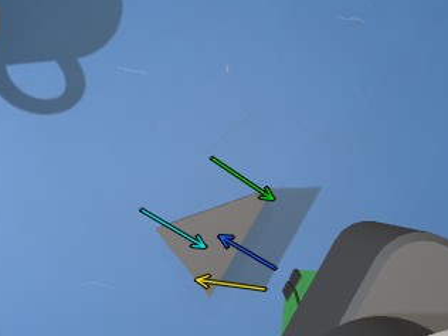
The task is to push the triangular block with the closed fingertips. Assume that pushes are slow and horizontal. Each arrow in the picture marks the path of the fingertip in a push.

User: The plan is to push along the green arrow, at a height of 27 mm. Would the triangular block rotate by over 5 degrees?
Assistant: Yes
